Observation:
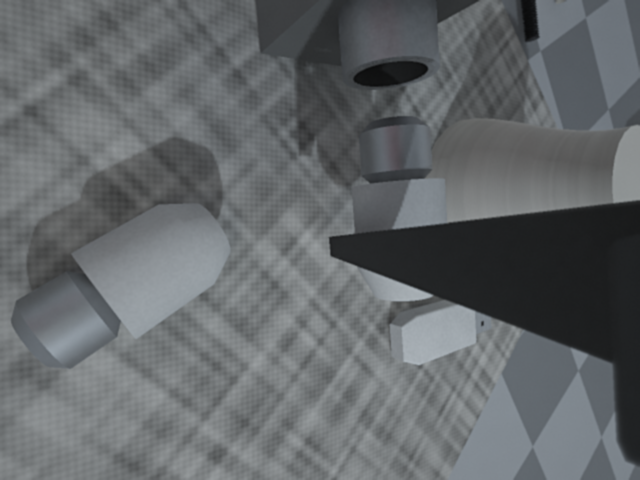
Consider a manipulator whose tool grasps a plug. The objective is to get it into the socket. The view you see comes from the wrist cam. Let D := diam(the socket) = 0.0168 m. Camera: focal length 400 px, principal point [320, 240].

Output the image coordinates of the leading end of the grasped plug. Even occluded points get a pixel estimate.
[393, 122]
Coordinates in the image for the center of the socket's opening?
[390, 74]
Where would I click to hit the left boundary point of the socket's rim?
[353, 80]
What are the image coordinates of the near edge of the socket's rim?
[389, 61]
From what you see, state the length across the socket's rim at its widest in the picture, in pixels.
76
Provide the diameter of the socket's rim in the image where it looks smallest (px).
24
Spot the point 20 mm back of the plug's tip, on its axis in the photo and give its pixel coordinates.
[398, 209]
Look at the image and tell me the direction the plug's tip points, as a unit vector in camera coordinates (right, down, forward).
[-0.08, -0.99, -0.07]
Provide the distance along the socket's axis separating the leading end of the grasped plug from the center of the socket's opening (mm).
10.5
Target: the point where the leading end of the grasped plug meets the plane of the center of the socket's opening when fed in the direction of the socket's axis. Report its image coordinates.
[390, 74]
